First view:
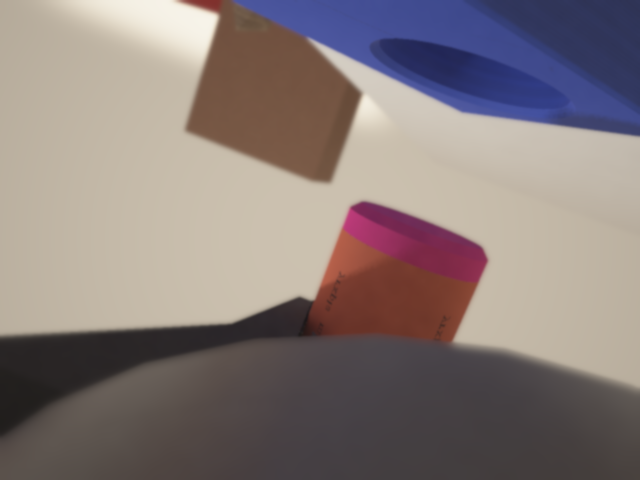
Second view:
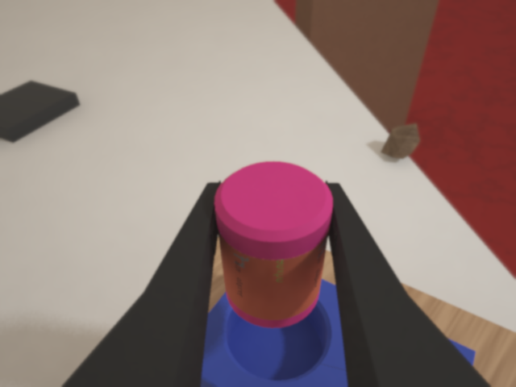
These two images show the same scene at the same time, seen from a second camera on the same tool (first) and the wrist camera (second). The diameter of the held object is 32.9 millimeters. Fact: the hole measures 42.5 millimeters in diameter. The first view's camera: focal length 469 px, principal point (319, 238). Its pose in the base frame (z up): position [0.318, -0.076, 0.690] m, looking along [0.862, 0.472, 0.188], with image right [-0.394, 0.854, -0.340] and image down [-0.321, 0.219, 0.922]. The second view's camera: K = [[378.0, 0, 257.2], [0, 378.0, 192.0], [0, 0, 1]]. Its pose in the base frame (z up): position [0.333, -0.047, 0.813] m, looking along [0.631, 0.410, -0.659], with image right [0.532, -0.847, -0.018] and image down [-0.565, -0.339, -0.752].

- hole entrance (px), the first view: (466, 82)
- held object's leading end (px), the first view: (421, 223)
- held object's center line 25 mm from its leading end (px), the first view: (380, 321)
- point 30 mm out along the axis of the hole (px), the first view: (415, 209)
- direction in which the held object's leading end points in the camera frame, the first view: [0.34, -0.92, -0.19]
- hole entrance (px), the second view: (276, 326)
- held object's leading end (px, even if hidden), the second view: (272, 287)
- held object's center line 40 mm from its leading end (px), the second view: (273, 205)
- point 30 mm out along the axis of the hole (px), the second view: (277, 284)
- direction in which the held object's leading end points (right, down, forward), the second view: [0.02, 0.75, 0.66]
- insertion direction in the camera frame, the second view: [0.02, 0.75, 0.66]
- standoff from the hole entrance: 32.4 mm
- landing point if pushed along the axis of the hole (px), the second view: (271, 334)
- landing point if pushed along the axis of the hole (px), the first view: (478, 82)

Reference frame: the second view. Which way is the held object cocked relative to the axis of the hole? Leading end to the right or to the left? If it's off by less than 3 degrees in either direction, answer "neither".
neither

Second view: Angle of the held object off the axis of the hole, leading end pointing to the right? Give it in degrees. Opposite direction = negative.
0

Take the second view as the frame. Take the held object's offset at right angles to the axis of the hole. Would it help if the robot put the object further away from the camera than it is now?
Yes

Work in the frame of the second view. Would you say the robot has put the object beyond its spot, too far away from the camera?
No

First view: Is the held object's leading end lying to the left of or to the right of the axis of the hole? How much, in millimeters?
right, 2.5 mm

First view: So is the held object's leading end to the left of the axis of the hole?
no

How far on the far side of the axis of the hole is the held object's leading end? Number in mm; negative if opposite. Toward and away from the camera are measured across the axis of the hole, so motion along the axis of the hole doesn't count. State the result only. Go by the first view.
-3.1

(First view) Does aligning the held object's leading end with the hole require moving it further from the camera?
yes
